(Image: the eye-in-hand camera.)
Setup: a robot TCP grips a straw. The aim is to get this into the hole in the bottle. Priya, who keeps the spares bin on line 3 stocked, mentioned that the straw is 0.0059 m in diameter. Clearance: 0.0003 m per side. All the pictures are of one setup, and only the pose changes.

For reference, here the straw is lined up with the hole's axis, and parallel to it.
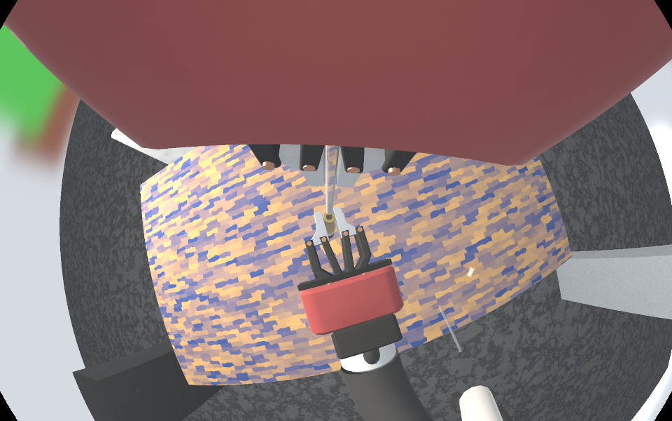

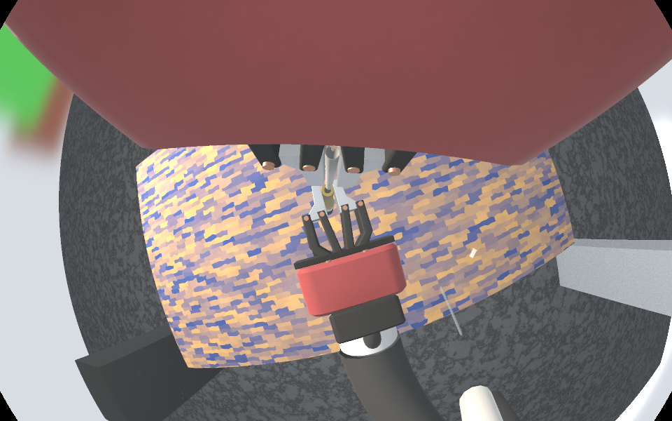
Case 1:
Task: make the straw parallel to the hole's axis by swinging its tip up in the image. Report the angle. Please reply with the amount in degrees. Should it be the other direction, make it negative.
-8
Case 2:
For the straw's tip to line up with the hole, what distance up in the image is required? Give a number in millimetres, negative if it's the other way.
-2.1
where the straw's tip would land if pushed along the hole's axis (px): (328, 187)

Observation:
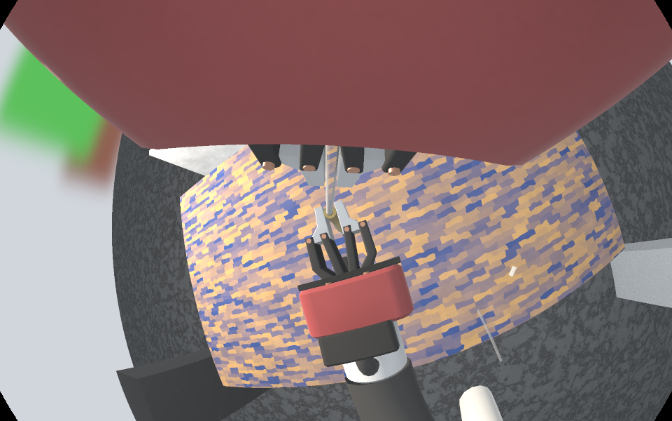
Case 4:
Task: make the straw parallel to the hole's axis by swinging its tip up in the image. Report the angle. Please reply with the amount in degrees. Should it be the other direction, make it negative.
-1
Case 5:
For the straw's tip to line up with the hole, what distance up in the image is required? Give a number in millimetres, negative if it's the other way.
1.4
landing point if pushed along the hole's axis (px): (331, 213)

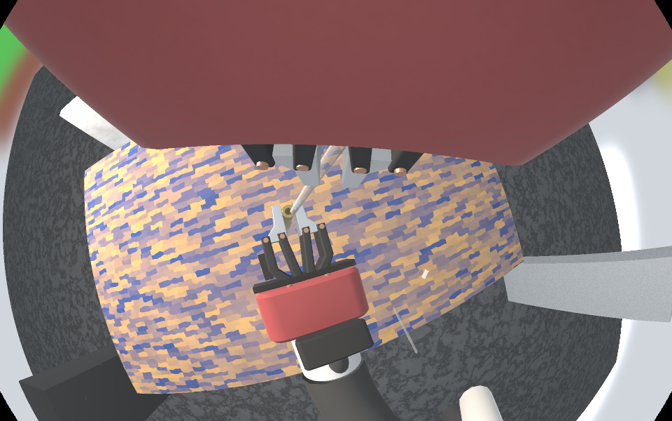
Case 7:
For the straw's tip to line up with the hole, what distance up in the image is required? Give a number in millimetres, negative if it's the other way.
0.1
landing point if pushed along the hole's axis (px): (293, 211)

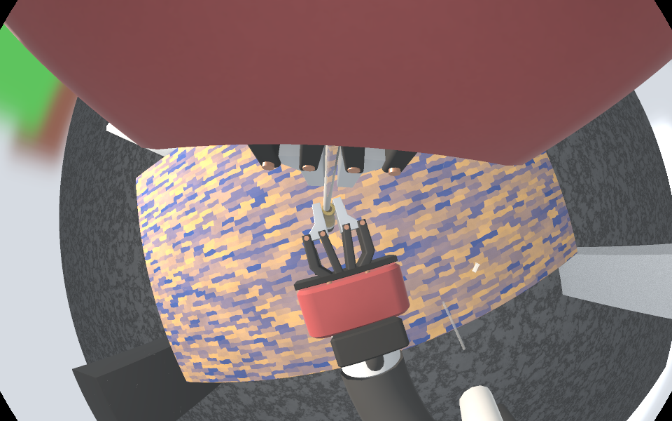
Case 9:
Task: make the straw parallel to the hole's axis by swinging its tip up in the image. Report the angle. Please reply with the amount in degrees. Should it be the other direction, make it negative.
0
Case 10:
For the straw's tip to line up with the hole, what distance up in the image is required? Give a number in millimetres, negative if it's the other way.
-0.8
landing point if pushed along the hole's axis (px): (326, 208)

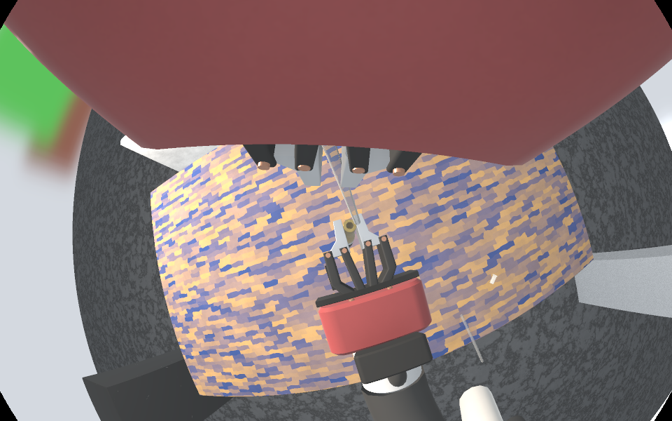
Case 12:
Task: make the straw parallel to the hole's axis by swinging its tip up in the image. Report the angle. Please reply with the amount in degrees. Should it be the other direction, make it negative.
4
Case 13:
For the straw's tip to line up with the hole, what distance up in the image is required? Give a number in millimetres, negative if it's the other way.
-2.6
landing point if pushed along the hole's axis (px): (356, 222)

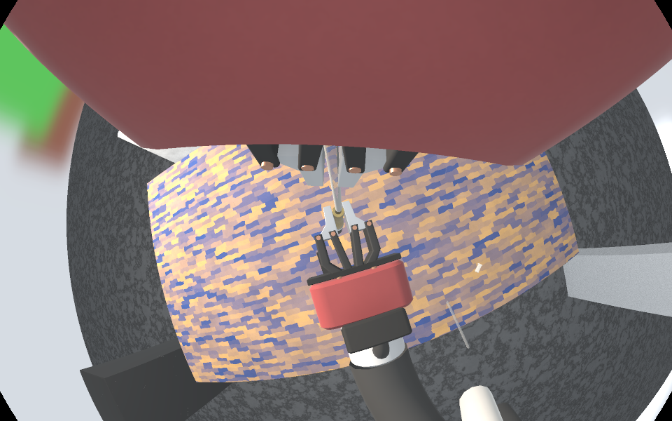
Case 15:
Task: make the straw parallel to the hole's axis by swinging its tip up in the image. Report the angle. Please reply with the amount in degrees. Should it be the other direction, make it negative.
-1
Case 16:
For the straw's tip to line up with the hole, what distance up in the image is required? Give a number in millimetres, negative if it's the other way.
2.6
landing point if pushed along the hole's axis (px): (338, 213)
